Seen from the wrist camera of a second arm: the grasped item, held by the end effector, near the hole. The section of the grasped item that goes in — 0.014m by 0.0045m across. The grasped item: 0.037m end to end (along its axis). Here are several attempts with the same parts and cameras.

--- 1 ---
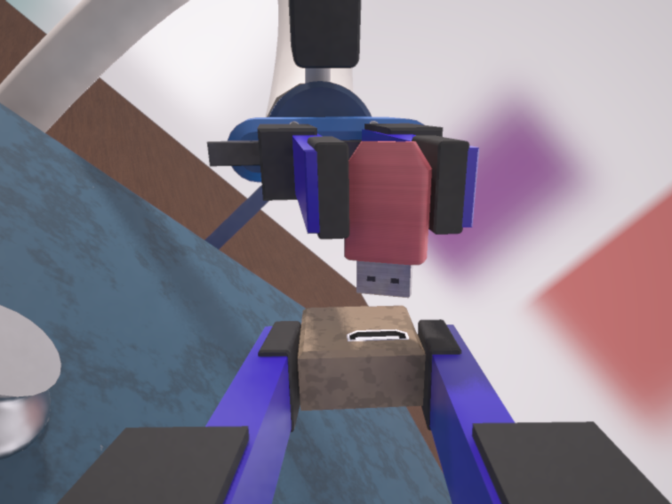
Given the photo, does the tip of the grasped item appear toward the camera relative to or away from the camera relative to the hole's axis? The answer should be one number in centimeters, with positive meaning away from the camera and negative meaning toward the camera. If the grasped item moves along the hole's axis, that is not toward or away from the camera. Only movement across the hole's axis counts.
+0.5
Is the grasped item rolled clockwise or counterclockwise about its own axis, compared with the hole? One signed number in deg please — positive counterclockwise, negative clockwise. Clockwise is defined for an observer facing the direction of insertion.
-19.6
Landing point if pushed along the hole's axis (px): (383, 327)

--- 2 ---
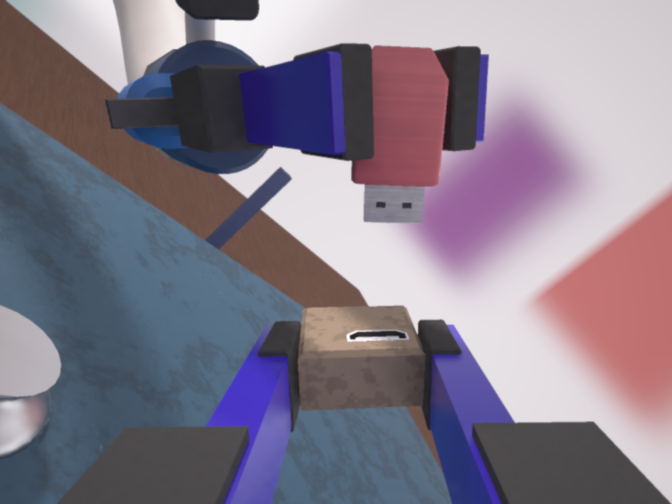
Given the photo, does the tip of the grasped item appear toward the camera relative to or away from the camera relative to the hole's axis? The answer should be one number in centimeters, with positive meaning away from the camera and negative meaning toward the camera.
+0.4
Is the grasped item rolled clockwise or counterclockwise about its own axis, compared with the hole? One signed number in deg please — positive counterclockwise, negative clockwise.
-2.1
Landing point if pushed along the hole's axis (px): (389, 328)

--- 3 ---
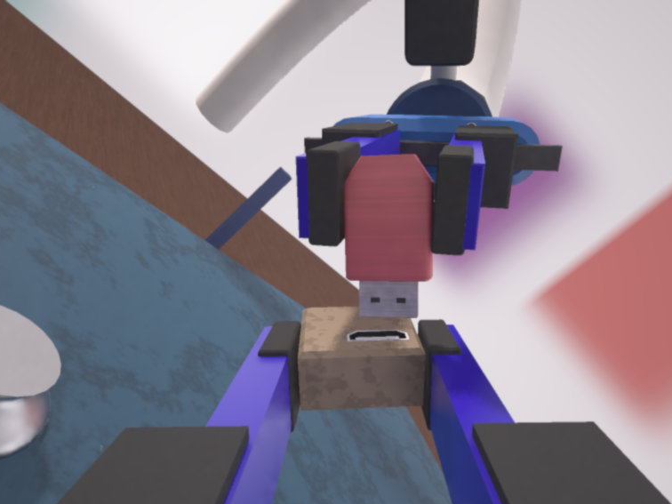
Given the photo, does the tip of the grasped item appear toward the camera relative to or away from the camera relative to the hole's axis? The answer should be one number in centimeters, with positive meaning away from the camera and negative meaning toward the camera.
-0.5
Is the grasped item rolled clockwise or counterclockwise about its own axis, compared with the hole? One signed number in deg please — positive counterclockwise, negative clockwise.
-15.7
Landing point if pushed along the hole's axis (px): (389, 343)

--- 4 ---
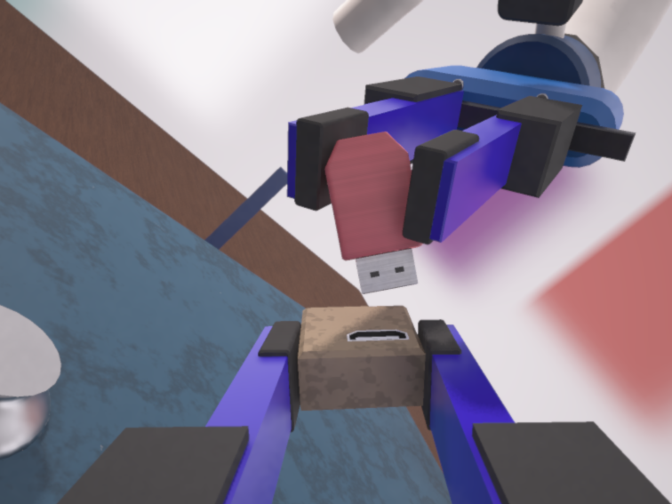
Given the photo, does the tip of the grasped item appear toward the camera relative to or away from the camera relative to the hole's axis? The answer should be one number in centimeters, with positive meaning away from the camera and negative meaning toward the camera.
0.0
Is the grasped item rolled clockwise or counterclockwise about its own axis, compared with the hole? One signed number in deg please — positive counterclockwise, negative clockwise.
0.0
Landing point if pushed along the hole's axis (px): (388, 334)
